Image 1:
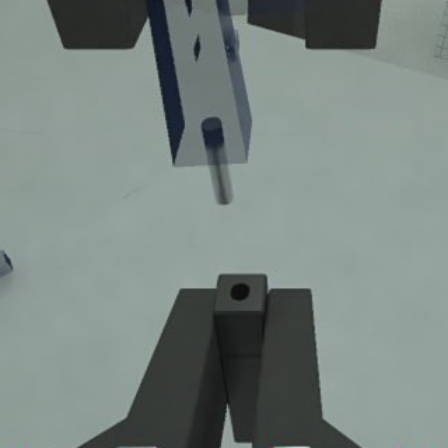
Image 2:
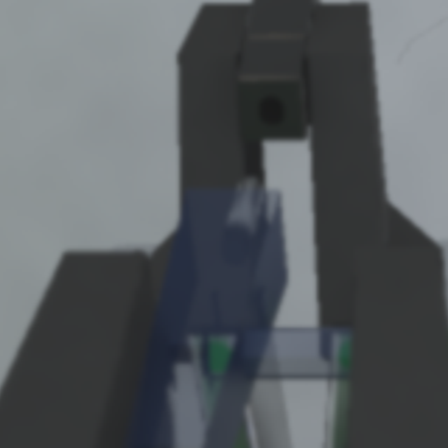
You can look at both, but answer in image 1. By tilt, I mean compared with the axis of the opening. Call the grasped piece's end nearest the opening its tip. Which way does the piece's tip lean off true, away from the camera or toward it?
Toward
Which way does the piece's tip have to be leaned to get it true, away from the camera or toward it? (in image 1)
Away
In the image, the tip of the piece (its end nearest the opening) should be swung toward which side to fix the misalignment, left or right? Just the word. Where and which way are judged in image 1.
left
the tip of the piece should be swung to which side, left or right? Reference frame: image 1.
left
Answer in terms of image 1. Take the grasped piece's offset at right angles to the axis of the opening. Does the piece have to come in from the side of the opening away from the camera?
Yes
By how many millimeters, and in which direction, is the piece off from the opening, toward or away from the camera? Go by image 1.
1 mm away from the camera
